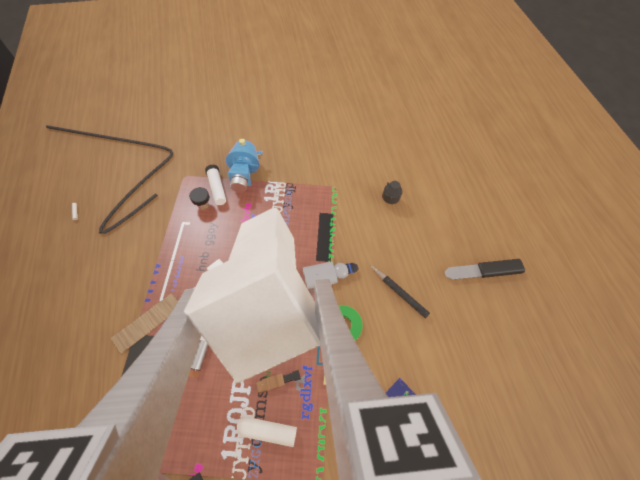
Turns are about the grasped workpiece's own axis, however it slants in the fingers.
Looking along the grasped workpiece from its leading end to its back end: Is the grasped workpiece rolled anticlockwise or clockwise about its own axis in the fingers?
clockwise
